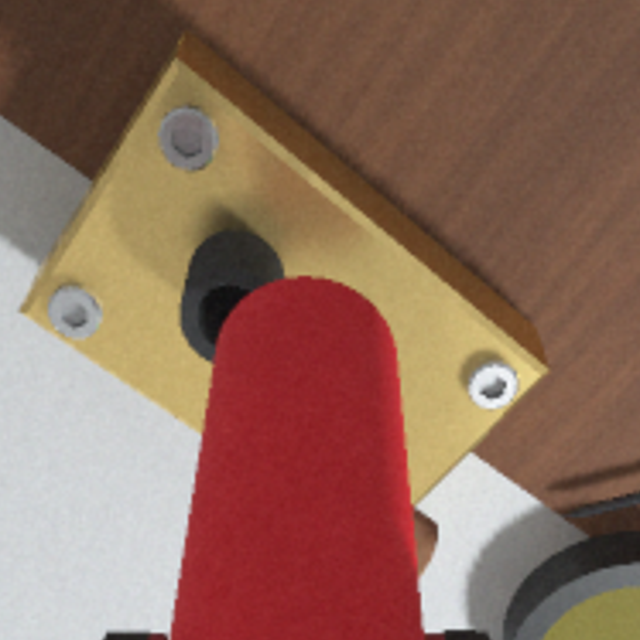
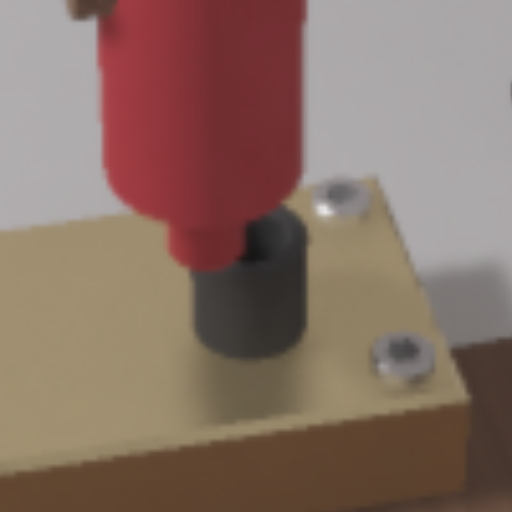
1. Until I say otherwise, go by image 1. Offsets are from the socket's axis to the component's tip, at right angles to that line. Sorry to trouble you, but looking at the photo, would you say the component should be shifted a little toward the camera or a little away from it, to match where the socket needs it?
away

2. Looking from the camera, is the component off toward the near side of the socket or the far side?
Near side

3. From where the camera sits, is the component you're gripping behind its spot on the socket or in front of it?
In front

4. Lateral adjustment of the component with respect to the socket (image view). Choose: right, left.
Left
